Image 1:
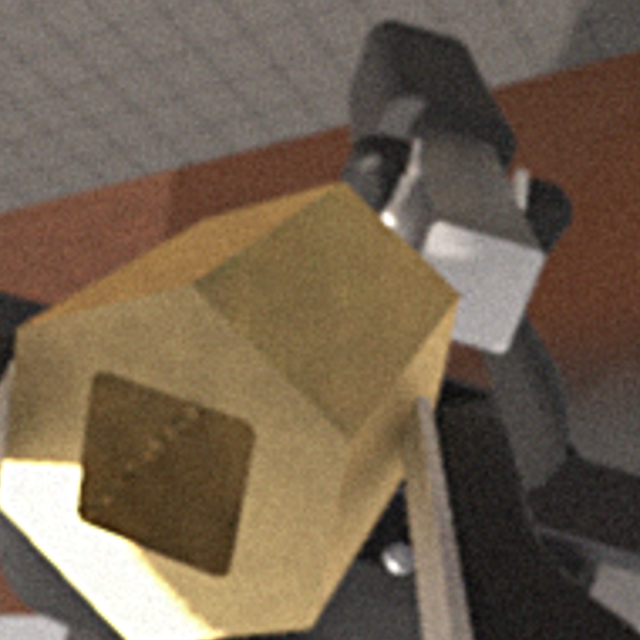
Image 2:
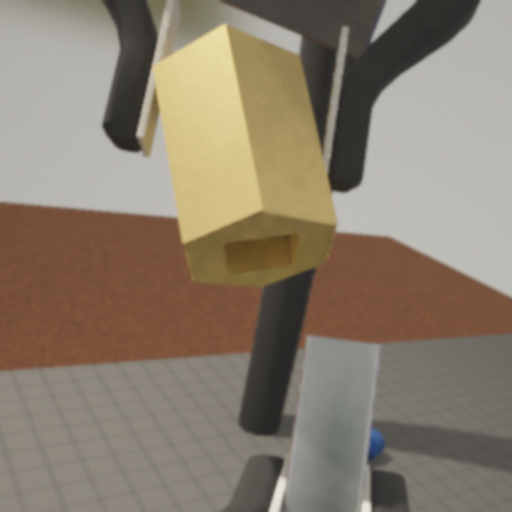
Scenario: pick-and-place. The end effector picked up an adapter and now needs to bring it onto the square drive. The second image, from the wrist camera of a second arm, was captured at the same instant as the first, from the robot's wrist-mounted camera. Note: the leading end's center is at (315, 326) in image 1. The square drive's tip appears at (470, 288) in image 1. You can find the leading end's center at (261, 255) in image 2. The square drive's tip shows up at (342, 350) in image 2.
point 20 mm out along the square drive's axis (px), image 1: (494, 372)
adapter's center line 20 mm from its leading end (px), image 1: (236, 402)
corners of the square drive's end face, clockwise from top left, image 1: (433, 220), (546, 253), (504, 354), (395, 322)
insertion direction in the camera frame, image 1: [0.08, -0.36, 0.93]
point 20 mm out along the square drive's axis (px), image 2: (356, 247)
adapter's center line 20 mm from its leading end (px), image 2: (242, 157)
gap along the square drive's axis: 14.9 mm
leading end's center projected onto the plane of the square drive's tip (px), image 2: (248, 333)
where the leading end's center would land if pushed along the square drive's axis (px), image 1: (316, 269)

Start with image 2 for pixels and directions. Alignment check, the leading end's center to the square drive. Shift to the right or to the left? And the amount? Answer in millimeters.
16.9 mm right

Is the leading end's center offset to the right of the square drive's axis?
no

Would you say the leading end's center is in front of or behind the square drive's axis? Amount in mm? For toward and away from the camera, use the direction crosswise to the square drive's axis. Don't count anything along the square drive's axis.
1.3 mm in front

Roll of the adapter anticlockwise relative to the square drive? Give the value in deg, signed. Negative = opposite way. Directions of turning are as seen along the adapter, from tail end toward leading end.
+7

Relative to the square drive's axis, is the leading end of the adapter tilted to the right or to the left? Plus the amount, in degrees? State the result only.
19° right

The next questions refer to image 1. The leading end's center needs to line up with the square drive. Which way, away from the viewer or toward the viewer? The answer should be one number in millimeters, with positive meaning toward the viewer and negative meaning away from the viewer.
-4.7

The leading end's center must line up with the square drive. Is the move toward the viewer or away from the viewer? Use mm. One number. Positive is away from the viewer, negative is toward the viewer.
+4.7

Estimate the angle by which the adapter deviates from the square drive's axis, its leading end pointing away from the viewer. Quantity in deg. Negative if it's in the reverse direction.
+8

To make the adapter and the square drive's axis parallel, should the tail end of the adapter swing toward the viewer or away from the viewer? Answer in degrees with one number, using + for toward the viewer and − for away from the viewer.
-8
